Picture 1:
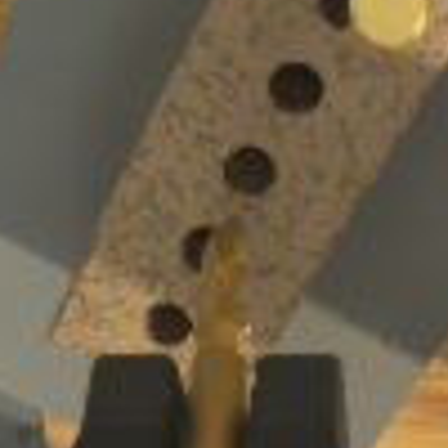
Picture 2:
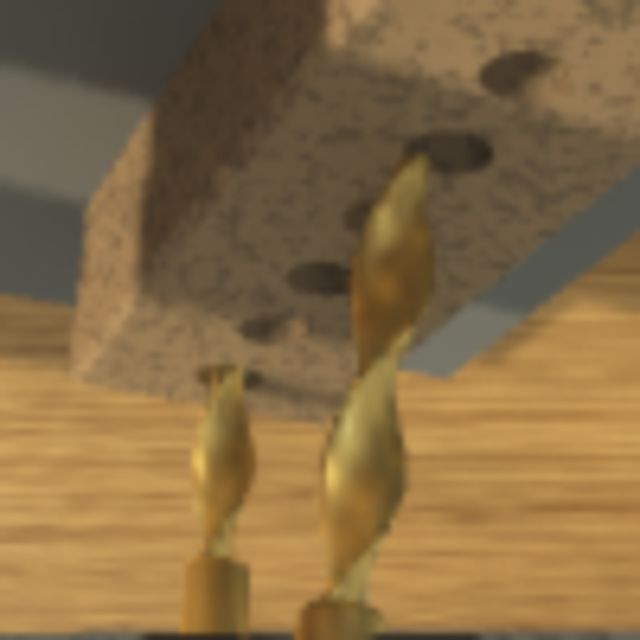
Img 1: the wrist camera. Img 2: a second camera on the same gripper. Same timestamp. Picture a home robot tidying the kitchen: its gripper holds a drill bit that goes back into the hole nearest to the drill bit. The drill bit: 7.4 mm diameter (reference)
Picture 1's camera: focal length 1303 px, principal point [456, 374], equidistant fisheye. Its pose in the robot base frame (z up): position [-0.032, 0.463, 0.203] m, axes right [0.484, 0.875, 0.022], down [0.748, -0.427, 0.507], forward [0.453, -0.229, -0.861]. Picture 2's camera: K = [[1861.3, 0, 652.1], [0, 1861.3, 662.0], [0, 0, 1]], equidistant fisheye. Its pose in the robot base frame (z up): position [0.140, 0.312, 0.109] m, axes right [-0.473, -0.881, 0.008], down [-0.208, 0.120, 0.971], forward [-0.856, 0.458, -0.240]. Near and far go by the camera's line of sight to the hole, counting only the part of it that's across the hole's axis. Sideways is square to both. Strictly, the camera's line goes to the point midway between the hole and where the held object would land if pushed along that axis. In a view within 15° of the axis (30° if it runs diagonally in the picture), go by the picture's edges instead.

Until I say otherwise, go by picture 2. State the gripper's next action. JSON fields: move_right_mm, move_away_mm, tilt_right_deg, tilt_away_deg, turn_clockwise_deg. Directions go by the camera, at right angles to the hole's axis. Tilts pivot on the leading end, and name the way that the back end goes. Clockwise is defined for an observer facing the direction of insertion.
{"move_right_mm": 3.3, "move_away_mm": -2.8, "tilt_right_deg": 6, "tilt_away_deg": -1, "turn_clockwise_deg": 0}
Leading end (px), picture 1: [229, 236]
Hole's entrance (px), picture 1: [206, 250]
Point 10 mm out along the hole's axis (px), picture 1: [196, 280]
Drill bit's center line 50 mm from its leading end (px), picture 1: [216, 411]
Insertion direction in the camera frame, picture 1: [-0.02, -0.51, 0.86]
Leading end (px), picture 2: [410, 171]
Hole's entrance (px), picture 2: [449, 153]
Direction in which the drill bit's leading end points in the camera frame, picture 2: [0.09, -0.97, 0.23]
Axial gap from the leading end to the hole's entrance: 0.0004 m
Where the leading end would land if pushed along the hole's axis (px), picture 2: [410, 167]
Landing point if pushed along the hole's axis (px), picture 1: [229, 235]
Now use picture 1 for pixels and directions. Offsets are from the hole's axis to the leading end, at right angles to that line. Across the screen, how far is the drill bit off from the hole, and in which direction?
2.5 mm to the right
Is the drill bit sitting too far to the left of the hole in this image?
No
